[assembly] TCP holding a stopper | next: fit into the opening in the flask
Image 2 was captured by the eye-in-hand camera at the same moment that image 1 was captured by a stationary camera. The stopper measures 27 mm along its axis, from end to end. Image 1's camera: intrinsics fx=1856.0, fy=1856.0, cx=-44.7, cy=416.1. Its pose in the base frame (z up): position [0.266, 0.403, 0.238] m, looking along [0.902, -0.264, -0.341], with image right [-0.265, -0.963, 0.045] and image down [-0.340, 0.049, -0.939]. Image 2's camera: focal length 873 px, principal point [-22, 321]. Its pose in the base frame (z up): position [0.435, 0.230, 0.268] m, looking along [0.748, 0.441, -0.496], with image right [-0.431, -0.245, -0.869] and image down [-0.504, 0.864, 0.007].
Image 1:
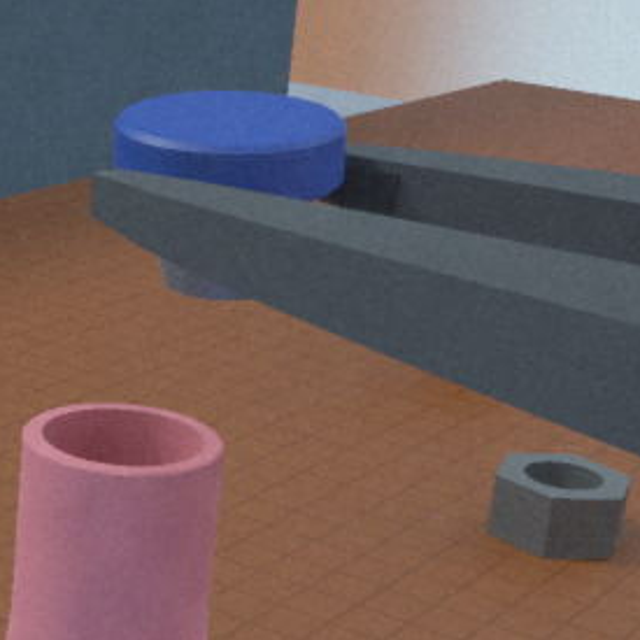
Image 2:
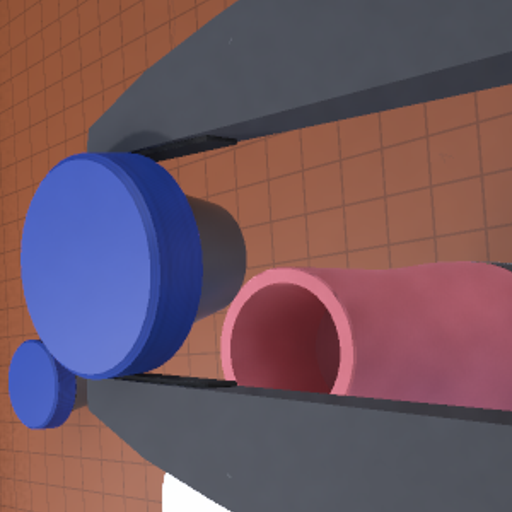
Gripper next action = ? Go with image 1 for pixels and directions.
Tilt the stopper's tail end 3 deg right and 4 deg to the far side, pivoting on its leading end. Shift the stopper 14.0 mm left and 11.2 mm to the near side. Then slide it straight in.
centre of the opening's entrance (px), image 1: [123, 436]
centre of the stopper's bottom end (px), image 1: [223, 280]
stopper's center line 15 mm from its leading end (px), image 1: [226, 192]
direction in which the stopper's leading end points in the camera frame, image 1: [0.02, 0.92, 0.40]
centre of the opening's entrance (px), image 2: [281, 351]
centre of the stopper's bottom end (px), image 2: [204, 257]
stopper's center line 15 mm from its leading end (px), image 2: [138, 263]
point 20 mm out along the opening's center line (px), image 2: [206, 353]
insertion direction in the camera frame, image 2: [0.87, -0.01, 0.50]
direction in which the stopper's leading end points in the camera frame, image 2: [0.86, -0.10, 0.49]
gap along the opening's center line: 24.8 mm
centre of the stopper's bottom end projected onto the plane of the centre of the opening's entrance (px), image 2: [300, 261]
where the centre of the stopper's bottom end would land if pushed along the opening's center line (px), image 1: [209, 421]
